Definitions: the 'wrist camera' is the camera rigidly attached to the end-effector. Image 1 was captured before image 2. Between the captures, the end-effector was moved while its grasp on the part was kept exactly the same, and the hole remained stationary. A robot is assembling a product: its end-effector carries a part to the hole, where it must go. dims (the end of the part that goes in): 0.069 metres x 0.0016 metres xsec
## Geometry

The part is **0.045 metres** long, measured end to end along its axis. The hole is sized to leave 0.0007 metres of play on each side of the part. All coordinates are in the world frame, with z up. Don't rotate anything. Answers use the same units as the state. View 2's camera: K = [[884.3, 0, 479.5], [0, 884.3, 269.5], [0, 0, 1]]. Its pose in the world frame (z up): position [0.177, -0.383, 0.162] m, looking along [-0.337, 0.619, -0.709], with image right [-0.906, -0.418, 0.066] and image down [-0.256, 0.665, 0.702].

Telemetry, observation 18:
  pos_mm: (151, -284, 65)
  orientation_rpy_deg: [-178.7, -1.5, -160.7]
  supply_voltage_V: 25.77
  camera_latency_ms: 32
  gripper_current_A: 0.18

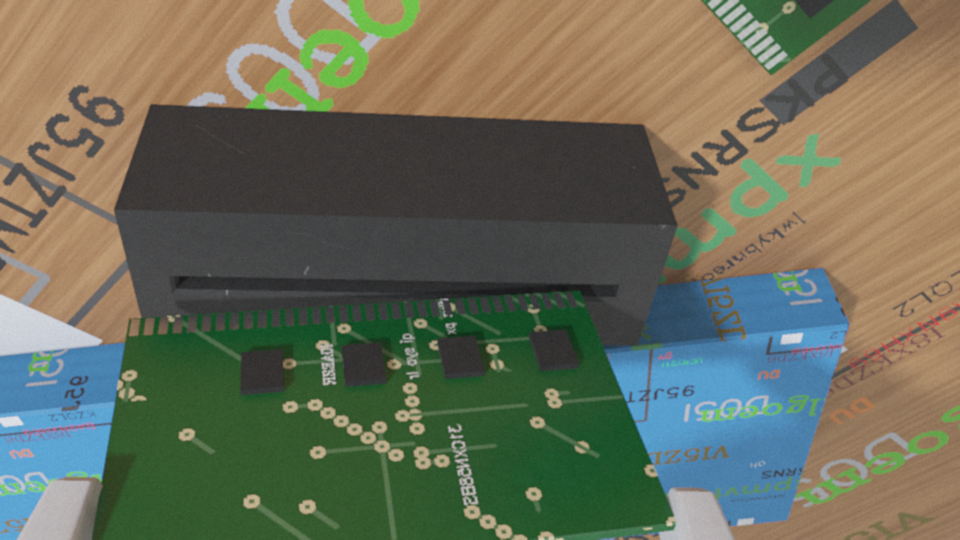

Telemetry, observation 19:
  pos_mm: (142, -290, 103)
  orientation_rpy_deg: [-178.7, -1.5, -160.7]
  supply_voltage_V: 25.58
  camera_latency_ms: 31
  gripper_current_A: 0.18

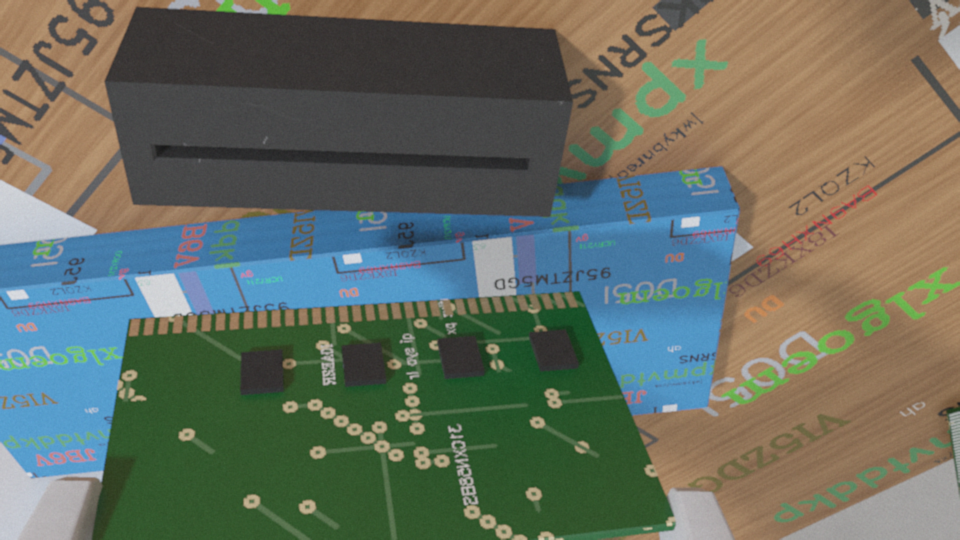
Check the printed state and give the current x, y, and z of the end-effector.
(142, -290, 103)
